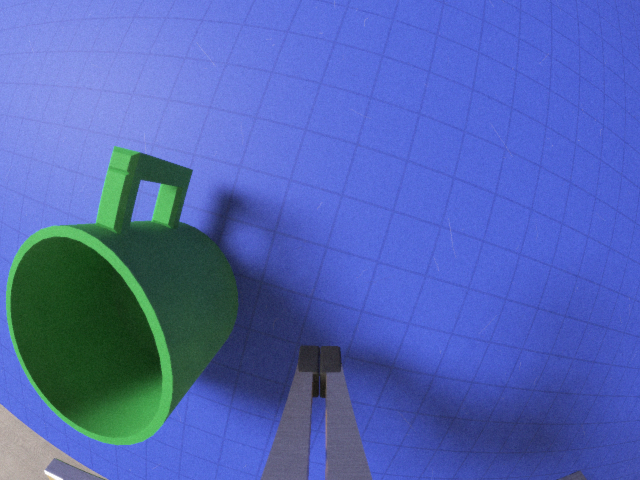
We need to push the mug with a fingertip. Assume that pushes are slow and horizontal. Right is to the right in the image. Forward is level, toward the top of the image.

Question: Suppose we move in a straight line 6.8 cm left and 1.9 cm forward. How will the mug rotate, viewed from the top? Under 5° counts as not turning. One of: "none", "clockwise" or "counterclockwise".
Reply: none

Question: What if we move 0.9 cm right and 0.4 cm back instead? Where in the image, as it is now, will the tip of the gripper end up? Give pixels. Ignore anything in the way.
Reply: (341, 364)
